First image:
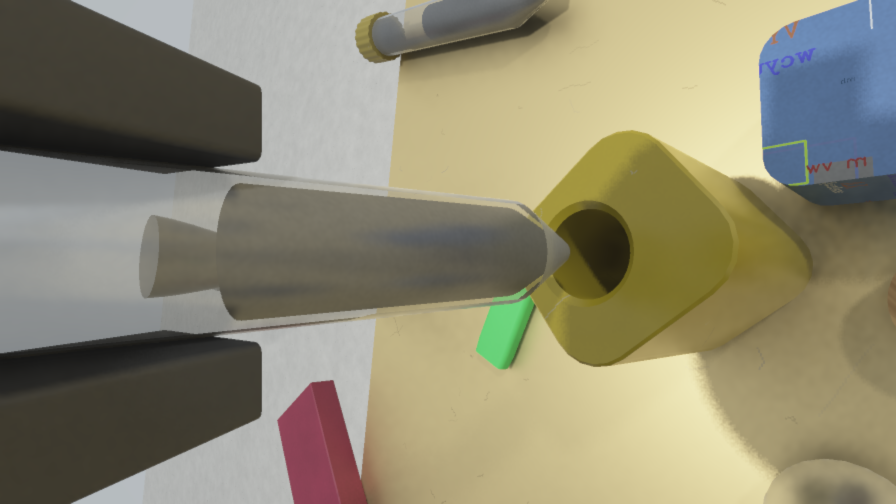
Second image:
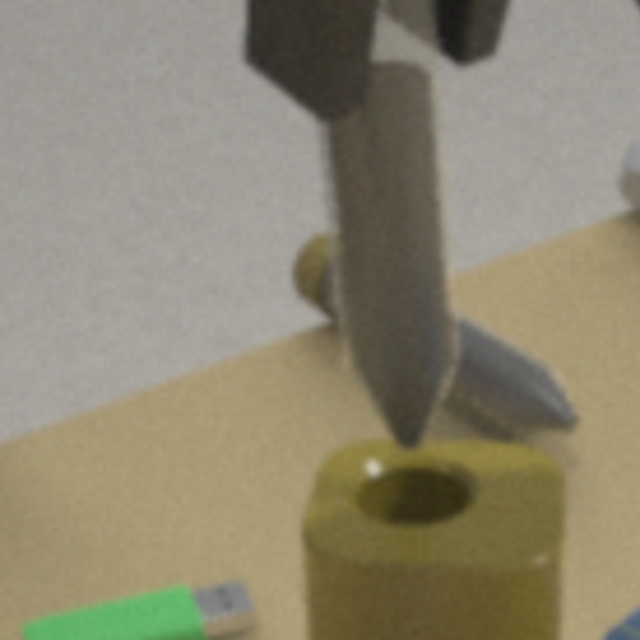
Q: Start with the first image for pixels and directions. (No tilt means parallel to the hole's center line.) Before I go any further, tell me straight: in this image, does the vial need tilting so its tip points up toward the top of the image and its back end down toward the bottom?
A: No
